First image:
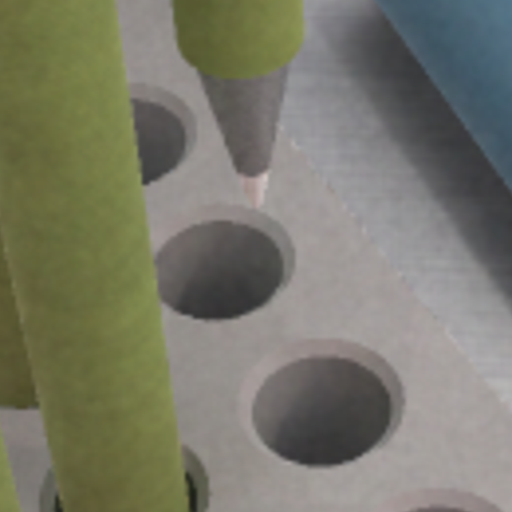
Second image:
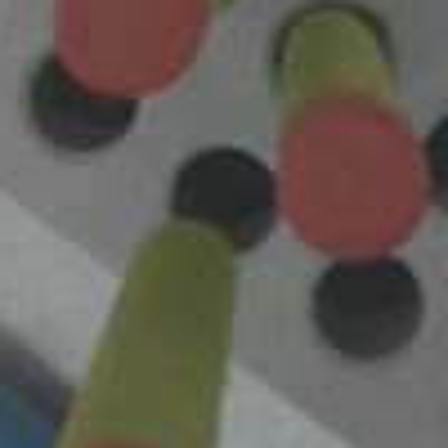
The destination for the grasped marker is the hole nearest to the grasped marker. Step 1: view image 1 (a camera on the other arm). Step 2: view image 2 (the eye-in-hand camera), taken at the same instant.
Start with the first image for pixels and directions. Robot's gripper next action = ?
Move the grasped marker 5 mm left and 1 mm towards the camera. Then slide it straight in.
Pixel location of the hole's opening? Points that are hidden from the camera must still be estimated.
(216, 261)
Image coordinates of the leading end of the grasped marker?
(255, 203)
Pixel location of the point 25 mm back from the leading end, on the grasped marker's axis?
(240, 36)
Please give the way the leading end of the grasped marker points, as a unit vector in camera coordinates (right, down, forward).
[0.05, 0.63, 0.78]
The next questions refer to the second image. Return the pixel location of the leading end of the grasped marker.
(193, 236)
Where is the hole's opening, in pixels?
(225, 203)
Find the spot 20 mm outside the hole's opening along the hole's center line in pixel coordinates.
(221, 228)
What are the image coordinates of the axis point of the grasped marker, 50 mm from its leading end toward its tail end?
(173, 315)
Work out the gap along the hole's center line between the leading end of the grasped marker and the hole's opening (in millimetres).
8 mm
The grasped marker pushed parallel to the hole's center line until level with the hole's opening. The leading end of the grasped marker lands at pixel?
(195, 225)
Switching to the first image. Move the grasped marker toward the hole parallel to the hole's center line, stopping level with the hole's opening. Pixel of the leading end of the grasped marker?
(260, 252)
